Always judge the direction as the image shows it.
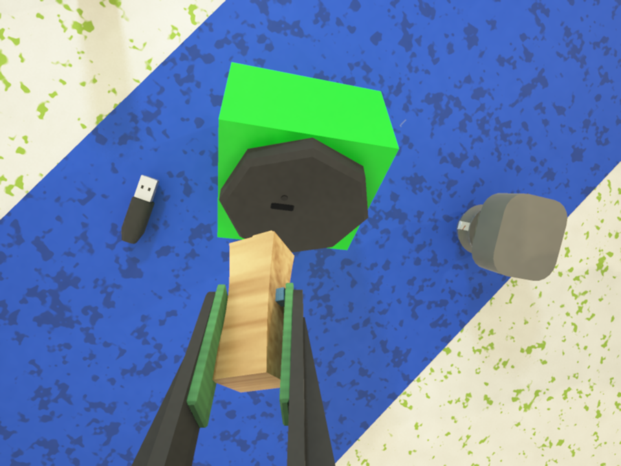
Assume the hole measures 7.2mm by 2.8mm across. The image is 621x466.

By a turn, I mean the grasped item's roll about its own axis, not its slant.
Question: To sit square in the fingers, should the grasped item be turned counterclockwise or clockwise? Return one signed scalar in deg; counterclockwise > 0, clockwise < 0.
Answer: -21.4
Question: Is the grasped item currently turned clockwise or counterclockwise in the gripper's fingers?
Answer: counterclockwise
